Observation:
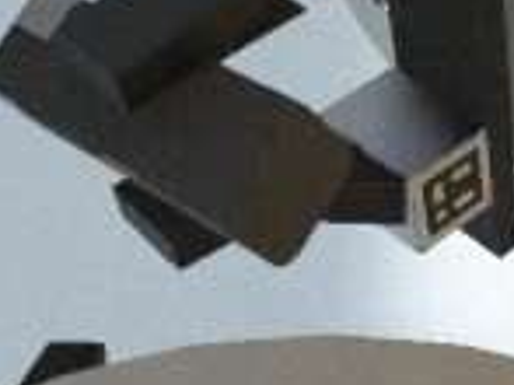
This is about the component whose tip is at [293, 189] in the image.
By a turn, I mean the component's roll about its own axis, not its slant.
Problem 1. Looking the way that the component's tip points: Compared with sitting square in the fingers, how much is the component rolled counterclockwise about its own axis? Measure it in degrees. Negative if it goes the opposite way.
-27.6
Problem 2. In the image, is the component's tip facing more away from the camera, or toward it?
toward
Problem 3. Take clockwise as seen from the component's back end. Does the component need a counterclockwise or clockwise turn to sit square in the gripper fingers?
counterclockwise
